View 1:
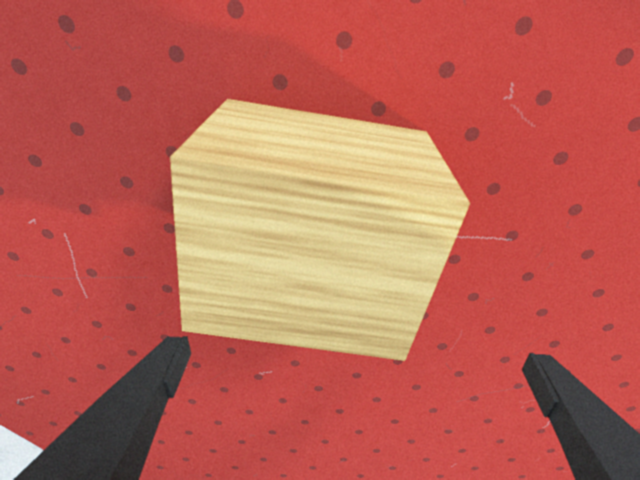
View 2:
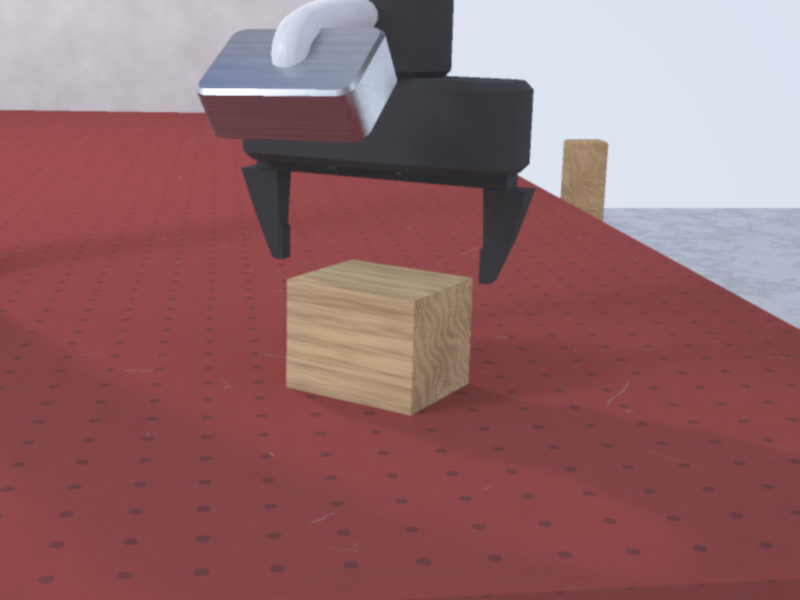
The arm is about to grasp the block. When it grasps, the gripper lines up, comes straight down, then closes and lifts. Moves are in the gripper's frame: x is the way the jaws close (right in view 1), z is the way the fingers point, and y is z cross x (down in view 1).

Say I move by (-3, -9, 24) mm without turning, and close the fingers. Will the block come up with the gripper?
Yes.
